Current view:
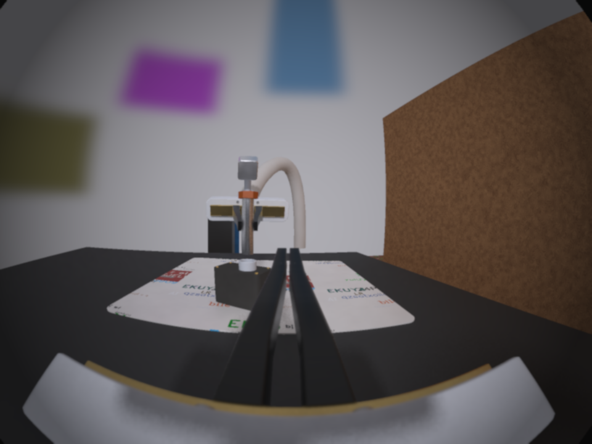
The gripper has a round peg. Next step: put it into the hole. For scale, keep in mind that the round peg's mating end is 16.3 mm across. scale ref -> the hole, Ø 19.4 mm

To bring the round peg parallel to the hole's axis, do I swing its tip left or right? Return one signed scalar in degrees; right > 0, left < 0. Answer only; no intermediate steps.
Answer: 0
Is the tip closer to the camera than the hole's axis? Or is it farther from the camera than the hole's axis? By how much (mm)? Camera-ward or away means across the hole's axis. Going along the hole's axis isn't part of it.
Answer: Unclear from this view: probably between 10.0 mm closer and 17.0 mm farther. A closer look or another angle would help.
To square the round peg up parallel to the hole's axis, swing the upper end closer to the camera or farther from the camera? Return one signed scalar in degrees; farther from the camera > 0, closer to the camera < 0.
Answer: 0
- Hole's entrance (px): (247, 260)
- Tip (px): (247, 253)
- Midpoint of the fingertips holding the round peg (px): (247, 226)
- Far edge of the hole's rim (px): (247, 259)
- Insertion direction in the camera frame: [-0.02, 1.00, 0.05]
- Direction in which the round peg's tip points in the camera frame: [-0.02, 1.00, 0.05]
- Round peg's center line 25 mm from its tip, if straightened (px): (247, 235)
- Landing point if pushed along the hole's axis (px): (247, 260)
